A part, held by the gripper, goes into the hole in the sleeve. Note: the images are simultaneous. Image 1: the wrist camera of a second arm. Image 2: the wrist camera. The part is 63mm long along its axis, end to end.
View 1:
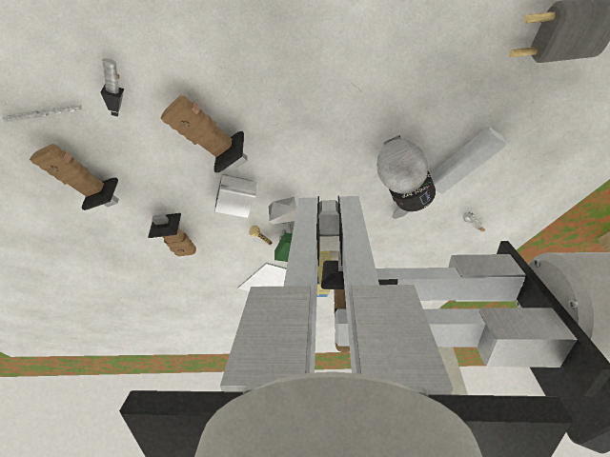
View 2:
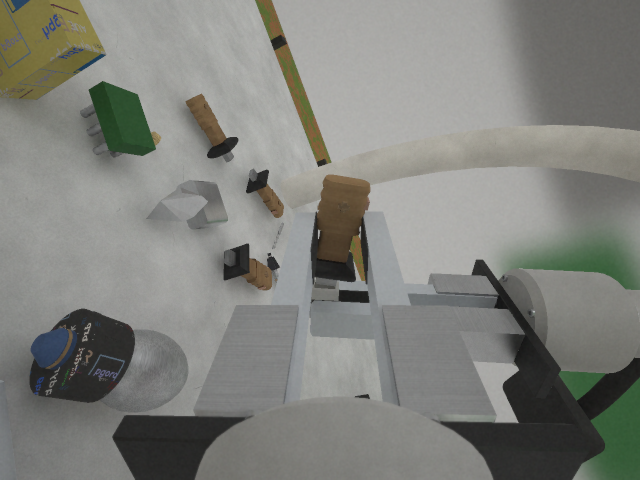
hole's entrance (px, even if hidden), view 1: (329,243)
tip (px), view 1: (342,254)
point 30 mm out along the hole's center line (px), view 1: (330,284)
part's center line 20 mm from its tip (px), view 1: (343,283)
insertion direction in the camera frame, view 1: [-0.06, -0.88, -0.47]
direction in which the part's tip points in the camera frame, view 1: [-0.06, -0.93, -0.36]
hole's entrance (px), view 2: (325,285)
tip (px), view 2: (325,282)
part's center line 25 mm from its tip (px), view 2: (333,246)
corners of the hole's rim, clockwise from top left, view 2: (315,281), (335,283), (335,289), (314,287)
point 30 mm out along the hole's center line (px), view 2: (328,243)
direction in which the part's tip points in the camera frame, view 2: [-0.16, 0.86, 0.49]
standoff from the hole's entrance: 7.6 mm
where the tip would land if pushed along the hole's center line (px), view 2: (324,292)
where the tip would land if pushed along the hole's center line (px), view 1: (342,242)
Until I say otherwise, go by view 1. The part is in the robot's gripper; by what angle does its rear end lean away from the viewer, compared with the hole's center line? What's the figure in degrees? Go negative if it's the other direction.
-7
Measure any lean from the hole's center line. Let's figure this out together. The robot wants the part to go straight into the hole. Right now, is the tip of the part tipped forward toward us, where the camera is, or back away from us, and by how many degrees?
Back away from us, 7 degrees.
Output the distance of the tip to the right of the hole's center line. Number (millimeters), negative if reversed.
7.4
